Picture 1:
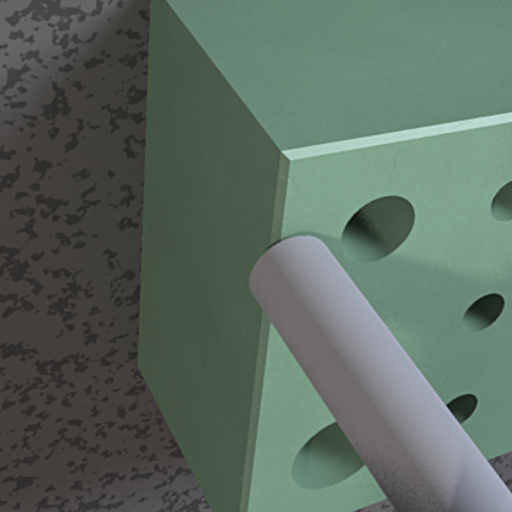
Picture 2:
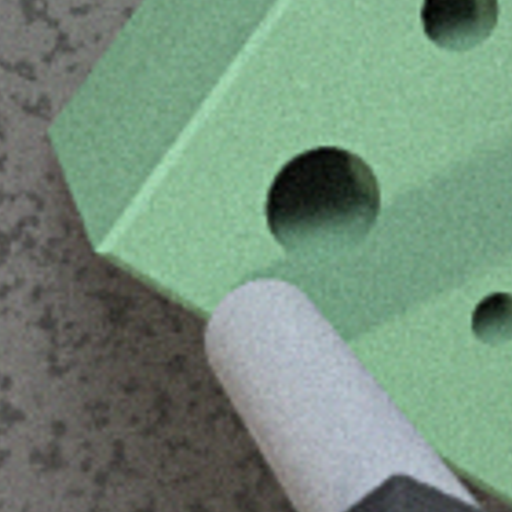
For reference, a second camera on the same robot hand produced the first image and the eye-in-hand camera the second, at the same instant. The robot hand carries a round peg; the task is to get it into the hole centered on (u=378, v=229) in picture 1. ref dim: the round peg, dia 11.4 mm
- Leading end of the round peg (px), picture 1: [289, 269]
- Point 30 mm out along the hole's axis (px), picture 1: [493, 374]
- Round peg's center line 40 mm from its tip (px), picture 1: [447, 494]
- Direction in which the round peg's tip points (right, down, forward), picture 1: [-0.57, -0.58, 0.58]
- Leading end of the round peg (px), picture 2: [262, 335]
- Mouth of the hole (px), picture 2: [323, 203]
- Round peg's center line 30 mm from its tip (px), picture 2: [353, 465]
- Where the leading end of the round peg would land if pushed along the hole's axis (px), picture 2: [259, 330]
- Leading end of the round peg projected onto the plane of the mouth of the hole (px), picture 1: [285, 263]

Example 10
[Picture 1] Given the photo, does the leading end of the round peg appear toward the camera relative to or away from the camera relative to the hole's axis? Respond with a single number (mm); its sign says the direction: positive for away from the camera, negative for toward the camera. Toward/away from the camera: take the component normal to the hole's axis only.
-5.6

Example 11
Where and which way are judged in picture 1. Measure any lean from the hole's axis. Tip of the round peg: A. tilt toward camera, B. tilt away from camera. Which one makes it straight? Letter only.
B

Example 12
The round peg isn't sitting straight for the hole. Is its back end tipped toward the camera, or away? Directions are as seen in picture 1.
Away

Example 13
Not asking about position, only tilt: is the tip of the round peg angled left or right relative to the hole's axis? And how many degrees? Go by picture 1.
0°

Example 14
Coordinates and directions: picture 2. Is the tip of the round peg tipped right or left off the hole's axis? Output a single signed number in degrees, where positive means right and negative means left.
-2
